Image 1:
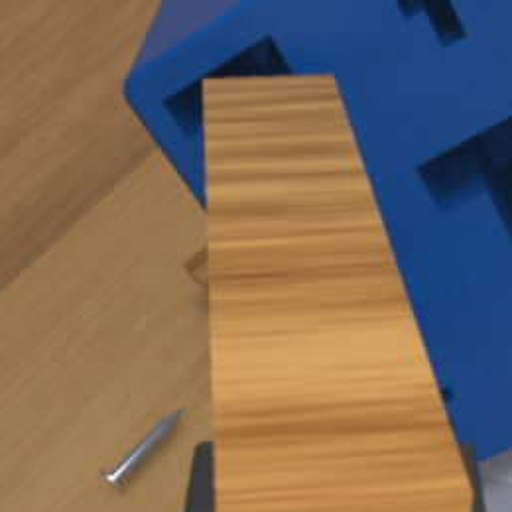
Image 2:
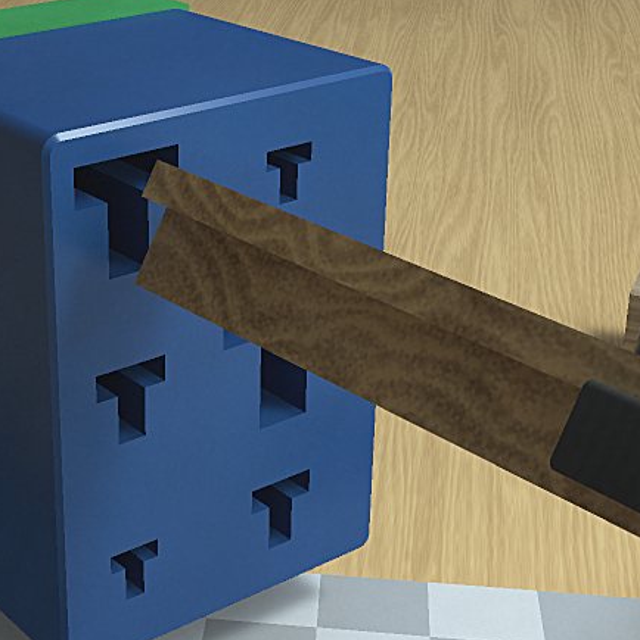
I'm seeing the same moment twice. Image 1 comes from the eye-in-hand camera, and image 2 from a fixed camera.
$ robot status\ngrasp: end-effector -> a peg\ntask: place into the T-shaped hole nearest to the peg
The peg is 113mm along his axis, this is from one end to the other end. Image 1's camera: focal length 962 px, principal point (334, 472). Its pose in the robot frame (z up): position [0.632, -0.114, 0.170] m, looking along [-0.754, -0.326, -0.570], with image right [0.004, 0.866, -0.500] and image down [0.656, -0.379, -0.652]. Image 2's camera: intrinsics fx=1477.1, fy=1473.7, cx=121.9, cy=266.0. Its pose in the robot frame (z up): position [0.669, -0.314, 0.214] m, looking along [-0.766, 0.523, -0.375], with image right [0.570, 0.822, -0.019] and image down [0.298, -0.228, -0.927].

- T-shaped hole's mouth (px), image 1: (250, 124)
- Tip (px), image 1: (270, 140)
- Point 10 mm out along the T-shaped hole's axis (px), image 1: (247, 145)
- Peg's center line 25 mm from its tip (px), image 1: (280, 199)
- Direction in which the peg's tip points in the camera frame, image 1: [-0.11, -0.65, 0.75]
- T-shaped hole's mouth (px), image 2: (128, 215)
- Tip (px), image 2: (172, 232)
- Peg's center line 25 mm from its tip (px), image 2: (266, 275)
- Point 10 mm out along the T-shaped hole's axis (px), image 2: (158, 230)
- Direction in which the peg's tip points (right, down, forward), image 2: [-0.65, -0.32, 0.69]
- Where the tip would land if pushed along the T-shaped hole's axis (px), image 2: (145, 220)
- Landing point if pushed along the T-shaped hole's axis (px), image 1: (273, 122)
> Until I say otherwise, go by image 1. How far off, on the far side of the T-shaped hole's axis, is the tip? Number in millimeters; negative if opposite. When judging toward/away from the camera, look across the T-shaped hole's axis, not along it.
-1.2
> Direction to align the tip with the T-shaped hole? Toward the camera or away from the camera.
Away
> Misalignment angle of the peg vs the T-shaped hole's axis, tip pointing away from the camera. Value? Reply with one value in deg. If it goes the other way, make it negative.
1.5
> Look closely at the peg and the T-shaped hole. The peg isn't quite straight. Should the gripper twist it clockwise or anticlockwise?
anticlockwise
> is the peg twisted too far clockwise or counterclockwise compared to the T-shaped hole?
clockwise
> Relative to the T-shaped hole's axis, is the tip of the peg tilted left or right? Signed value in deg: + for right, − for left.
-6.2
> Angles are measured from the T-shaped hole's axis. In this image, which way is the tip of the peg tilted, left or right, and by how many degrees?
Left, 6.2 degrees
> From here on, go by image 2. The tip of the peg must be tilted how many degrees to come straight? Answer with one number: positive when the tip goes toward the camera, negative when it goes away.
-6.3°
